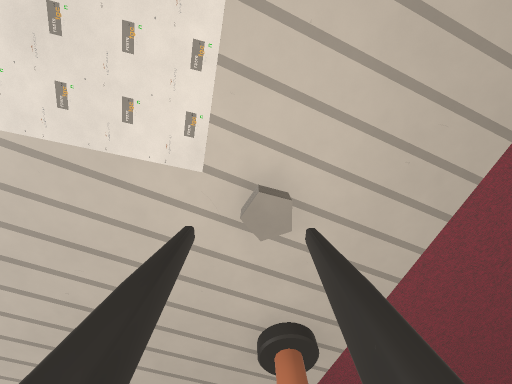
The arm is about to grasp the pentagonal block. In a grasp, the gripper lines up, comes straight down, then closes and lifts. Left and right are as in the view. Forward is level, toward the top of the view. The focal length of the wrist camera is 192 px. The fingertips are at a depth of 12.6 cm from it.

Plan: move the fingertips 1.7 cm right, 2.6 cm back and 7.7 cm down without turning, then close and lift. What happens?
It's held firmly, and lifts cleanly.

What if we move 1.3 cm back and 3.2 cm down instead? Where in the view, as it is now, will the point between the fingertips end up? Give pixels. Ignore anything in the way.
[251, 227]

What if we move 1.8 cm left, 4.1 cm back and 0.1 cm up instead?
[226, 284]

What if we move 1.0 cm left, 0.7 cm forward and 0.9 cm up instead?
[232, 230]
